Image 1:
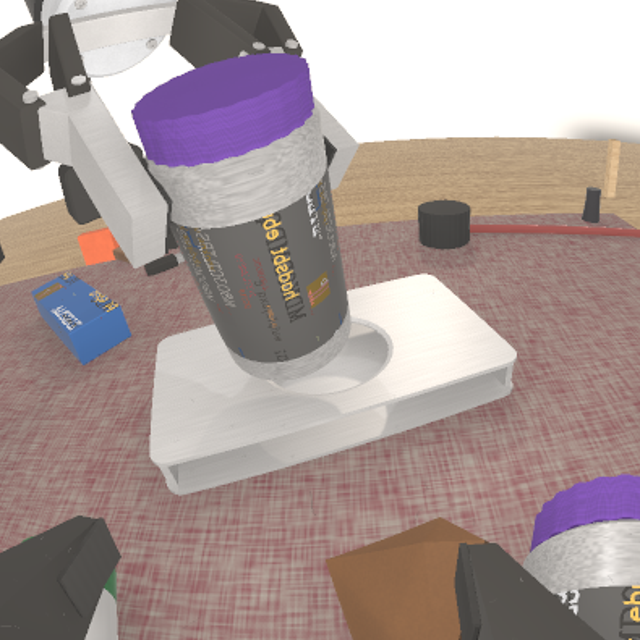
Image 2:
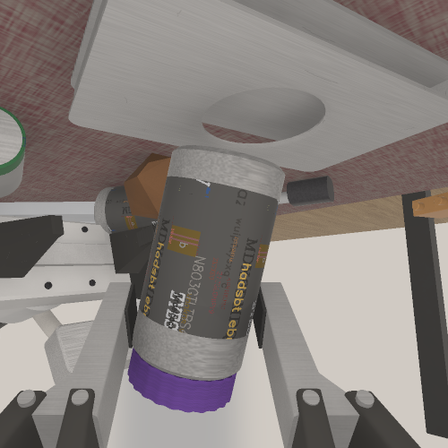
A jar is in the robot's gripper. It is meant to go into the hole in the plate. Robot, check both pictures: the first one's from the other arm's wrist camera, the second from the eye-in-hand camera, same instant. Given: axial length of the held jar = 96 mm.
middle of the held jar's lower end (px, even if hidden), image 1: (289, 331)
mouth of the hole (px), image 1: (325, 351)
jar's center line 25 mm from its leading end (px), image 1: (274, 283)
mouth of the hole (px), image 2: (261, 123)
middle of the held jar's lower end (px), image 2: (229, 160)
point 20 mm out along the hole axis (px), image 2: (263, 167)
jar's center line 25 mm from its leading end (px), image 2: (216, 218)
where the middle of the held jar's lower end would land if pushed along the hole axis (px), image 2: (228, 121)
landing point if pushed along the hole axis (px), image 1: (297, 367)
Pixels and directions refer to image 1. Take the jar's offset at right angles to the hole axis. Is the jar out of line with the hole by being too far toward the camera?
Yes
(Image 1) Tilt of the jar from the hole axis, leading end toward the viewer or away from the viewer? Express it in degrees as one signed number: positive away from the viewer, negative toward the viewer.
17
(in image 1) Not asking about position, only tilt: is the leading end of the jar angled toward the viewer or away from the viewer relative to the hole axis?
away
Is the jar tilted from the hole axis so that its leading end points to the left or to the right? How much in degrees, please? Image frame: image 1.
4° right
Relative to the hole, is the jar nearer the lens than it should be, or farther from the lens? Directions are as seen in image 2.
Nearer
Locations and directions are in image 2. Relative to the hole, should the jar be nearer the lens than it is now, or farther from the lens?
Farther
